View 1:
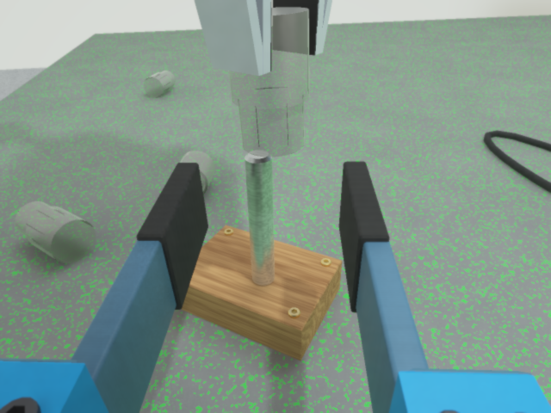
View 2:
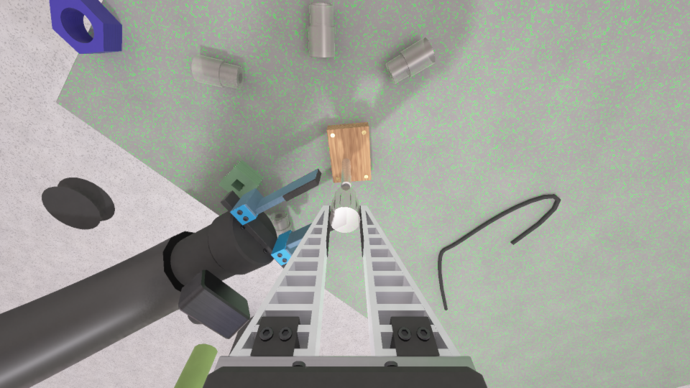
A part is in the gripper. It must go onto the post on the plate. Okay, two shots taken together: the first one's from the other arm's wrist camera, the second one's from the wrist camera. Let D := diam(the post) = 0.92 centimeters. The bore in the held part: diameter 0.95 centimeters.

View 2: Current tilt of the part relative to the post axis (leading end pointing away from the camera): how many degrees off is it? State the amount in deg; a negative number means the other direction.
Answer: 2

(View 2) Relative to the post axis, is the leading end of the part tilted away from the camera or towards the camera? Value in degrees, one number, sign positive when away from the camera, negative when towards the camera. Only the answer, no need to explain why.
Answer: 2

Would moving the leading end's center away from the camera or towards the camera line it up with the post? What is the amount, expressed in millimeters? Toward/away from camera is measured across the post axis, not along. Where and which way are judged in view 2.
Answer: 6.5 mm towards

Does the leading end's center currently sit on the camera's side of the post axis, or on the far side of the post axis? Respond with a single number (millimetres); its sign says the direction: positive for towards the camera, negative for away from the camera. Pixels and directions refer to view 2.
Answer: -6.5
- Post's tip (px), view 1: (258, 154)
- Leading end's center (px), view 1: (273, 144)
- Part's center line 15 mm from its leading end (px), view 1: (270, 97)
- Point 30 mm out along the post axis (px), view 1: (254, 59)
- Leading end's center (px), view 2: (345, 195)
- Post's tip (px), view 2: (346, 186)
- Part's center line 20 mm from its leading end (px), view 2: (345, 207)
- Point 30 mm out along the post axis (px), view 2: (346, 205)
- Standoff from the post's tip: 5.0 mm
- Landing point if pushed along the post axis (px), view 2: (345, 193)
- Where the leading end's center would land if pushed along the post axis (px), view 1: (273, 159)
